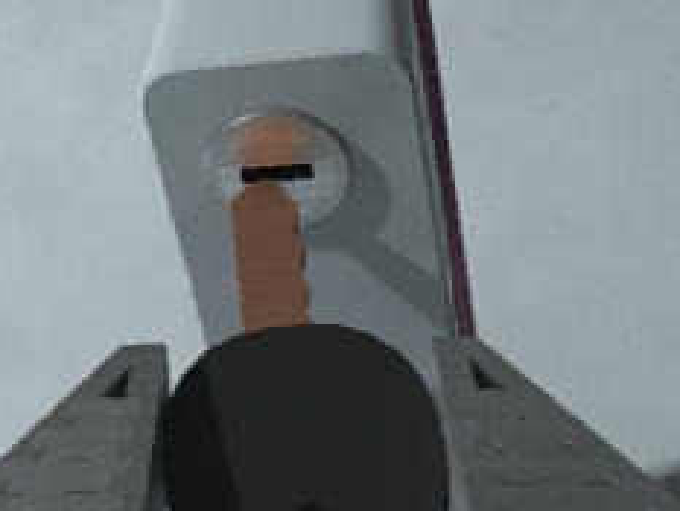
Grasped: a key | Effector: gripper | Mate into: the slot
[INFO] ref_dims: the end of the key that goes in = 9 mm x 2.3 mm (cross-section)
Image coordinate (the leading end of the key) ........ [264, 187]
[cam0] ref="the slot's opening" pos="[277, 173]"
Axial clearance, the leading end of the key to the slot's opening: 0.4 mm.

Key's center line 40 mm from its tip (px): [308, 490]
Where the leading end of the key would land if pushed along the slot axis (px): [264, 184]
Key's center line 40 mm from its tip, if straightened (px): [233, 491]
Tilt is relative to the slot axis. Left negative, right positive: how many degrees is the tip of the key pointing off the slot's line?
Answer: -9.9°
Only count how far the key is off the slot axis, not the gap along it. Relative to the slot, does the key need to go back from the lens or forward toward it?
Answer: Forward toward the lens, 2.1 mm.
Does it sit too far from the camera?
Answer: Yes.
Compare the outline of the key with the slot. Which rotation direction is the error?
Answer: Clockwise
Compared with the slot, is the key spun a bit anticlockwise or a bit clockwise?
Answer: clockwise
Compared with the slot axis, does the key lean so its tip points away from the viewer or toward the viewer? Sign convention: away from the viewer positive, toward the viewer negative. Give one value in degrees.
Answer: 0.9
